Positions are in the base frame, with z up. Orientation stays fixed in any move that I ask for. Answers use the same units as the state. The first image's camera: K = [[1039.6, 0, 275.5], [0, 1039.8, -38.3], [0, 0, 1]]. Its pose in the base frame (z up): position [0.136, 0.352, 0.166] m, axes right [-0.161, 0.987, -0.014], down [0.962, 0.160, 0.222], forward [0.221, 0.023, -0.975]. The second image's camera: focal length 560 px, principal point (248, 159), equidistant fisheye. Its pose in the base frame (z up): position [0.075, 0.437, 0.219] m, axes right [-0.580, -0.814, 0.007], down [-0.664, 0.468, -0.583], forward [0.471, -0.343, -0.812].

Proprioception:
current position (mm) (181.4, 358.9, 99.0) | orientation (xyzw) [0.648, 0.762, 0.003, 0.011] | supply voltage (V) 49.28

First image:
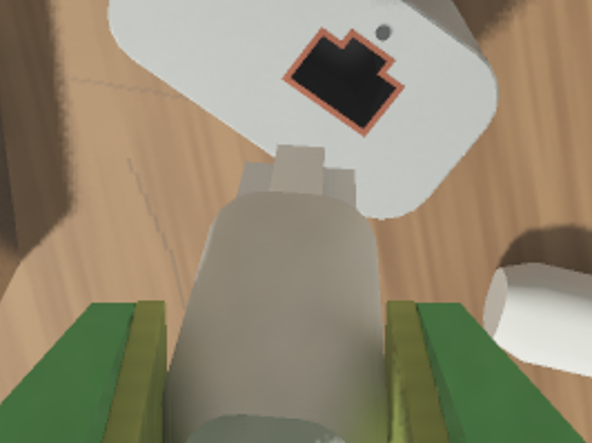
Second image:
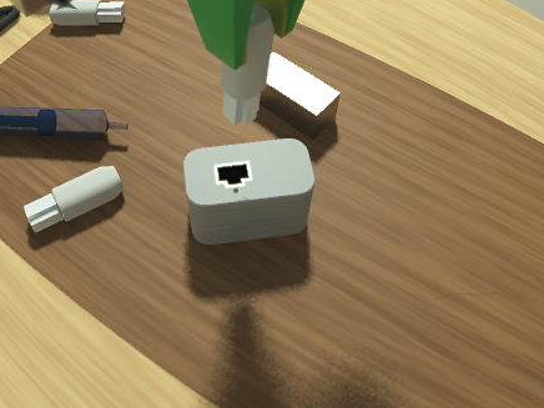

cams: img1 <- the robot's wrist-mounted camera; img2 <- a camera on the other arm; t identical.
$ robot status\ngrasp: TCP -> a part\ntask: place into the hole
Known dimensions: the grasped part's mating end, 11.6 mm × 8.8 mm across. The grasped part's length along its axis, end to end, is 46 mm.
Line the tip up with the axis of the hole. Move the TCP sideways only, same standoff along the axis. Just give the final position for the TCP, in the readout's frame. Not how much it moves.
(178.6, 364.8, 99.0)
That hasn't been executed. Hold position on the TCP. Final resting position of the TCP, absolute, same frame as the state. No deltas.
(181.4, 358.9, 99.0)
